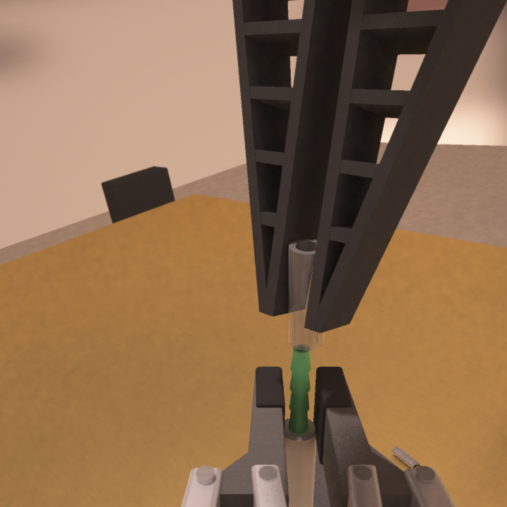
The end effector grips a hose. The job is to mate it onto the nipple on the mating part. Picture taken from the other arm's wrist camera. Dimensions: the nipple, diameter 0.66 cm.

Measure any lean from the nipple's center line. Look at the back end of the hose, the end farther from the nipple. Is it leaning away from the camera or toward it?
Toward it
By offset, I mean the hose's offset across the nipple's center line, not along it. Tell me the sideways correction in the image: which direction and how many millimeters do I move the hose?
Left, 1.3 mm
